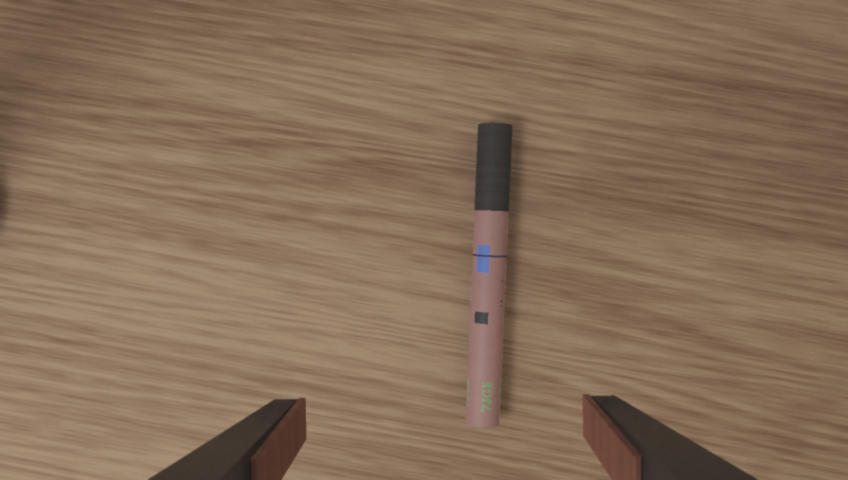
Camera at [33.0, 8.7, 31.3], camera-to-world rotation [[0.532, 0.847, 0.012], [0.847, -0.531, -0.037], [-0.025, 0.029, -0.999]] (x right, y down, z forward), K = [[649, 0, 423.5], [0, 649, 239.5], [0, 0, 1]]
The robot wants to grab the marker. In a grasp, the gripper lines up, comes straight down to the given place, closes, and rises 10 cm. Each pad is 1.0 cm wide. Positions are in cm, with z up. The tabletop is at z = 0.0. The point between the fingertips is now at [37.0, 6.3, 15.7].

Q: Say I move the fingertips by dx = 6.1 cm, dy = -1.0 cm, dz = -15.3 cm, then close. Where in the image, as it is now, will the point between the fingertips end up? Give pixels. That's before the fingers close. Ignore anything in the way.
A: [490, 438]

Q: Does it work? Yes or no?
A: No

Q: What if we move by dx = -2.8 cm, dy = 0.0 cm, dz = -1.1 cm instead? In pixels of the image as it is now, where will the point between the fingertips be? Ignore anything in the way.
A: [386, 312]

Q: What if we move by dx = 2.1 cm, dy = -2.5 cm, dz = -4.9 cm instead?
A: [412, 465]

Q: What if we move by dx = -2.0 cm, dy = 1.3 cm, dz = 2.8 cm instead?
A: [449, 340]

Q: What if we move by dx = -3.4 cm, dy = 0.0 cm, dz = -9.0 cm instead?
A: [394, 269]
